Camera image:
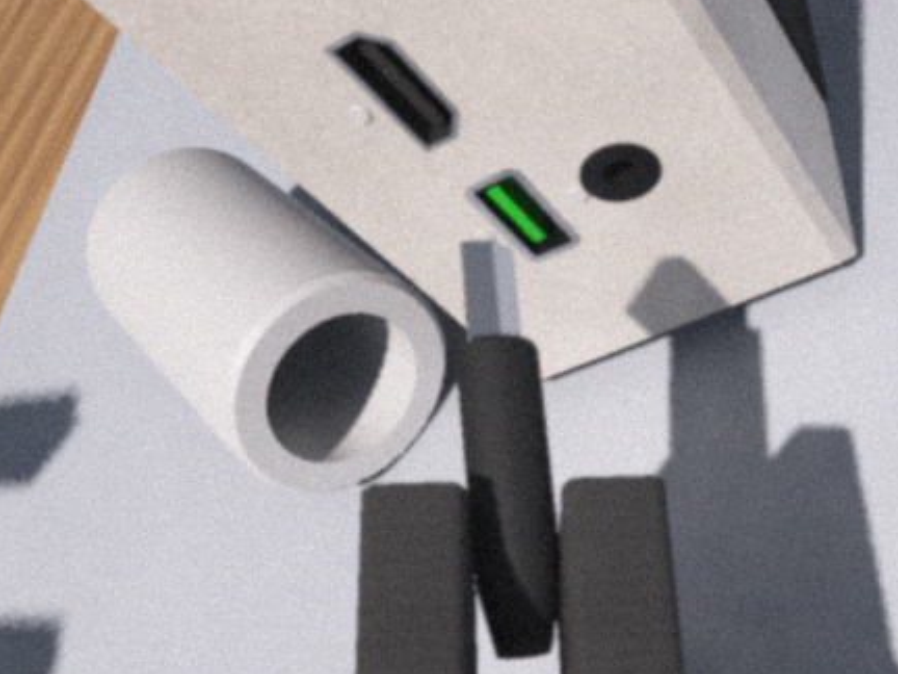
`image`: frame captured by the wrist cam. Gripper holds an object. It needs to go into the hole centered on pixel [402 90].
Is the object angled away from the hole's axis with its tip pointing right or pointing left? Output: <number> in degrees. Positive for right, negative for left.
-4
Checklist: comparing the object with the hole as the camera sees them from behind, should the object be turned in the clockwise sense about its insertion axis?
No
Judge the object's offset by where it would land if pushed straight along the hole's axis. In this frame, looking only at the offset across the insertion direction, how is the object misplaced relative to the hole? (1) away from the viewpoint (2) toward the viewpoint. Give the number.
1
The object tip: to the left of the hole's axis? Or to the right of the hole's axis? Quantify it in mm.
right, 7.7 mm
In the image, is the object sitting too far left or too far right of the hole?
Right
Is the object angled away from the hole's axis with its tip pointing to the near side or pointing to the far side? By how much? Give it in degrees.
near side, 13°
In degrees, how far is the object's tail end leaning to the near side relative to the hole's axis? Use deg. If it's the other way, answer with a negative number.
-13
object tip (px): (487,275)
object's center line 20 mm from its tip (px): (508,489)
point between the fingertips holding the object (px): (515,546)
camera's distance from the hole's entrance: 12.3 cm
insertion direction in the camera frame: [-0.06, -0.87, 0.49]
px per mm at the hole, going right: 10.8
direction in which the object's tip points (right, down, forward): [-0.11, -0.95, 0.28]
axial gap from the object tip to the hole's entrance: 18.7 mm
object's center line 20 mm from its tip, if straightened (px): (492,468)
